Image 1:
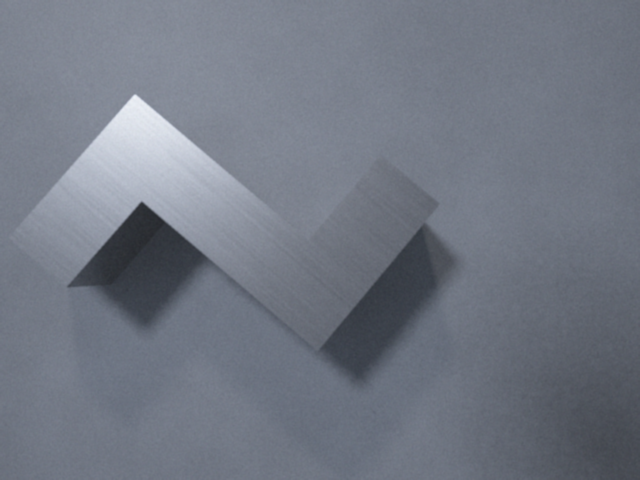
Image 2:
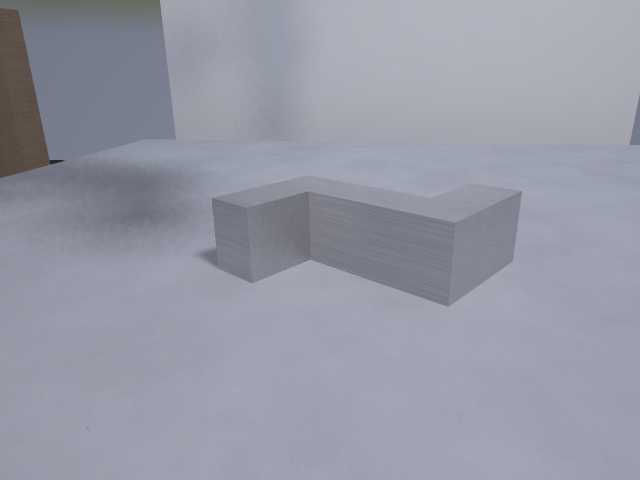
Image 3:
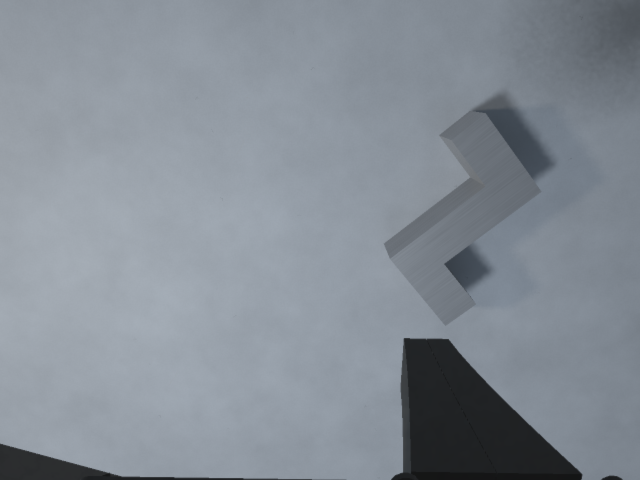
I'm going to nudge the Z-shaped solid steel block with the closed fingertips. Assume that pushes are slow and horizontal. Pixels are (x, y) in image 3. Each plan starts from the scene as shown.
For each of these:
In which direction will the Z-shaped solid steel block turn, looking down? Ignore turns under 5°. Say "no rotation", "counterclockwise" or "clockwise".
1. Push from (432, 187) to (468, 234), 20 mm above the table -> no rotation
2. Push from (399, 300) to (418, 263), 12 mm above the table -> no rotation
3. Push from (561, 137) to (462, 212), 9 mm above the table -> no rotation
